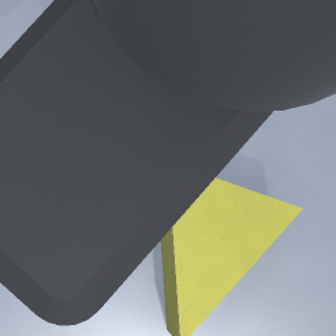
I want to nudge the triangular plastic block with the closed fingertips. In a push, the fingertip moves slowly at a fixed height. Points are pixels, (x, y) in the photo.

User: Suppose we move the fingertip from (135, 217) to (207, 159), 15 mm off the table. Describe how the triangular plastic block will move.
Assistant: It slides, and turns clockwise by about 35° (seen from above).
